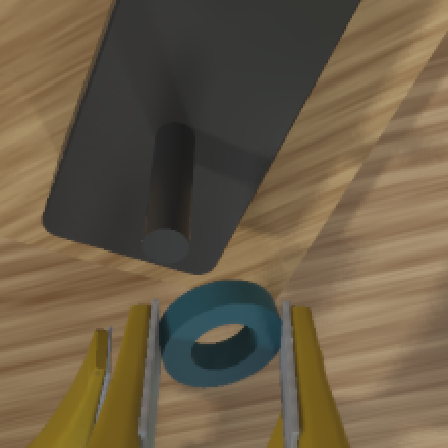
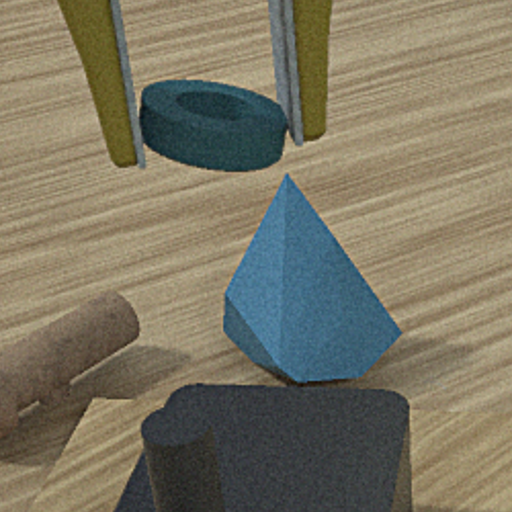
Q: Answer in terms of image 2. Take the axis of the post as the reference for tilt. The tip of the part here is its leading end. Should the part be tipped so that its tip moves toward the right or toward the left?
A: Its tip should move toward the right.

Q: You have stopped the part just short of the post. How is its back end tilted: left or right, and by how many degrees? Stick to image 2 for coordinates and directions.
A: Right, 15°

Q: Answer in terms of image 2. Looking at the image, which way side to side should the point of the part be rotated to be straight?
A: Right

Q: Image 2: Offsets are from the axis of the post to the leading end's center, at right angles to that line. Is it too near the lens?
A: No

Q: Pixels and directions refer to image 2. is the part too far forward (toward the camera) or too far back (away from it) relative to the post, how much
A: too far back, 12.7 mm

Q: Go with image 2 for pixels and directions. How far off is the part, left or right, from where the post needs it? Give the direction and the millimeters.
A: 8.0 mm right

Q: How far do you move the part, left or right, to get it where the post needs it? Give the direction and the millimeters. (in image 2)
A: 8.0 mm left
